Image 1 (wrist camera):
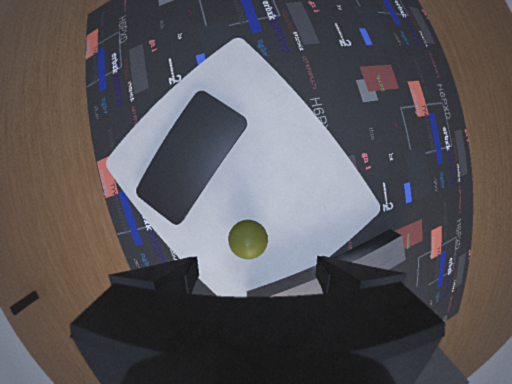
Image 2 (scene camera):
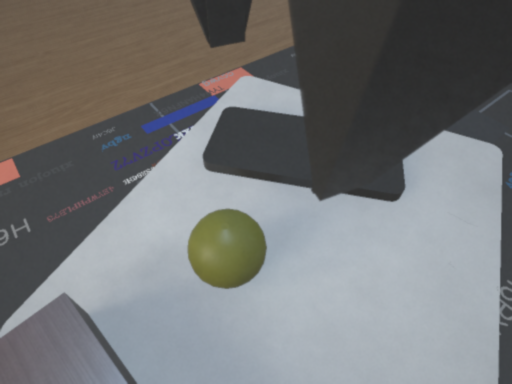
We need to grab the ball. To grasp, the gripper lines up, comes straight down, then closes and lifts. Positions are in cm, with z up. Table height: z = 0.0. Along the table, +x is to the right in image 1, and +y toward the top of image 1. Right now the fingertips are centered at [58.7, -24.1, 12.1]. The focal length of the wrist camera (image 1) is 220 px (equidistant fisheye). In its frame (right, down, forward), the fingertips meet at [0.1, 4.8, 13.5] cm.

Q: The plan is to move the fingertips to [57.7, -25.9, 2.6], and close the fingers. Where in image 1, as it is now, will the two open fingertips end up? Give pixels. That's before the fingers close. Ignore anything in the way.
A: [212, 240] and [283, 241]

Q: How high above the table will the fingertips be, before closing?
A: 2.6 cm

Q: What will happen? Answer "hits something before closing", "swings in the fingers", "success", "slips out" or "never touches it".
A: success

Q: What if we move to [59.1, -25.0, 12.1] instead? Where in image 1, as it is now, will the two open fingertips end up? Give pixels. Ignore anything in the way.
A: [206, 277] and [321, 276]

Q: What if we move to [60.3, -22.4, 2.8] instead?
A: [235, 210] and [309, 210]

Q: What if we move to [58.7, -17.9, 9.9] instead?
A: [201, 169] and [312, 168]

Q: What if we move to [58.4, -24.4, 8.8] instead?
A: [205, 250] and [301, 250]
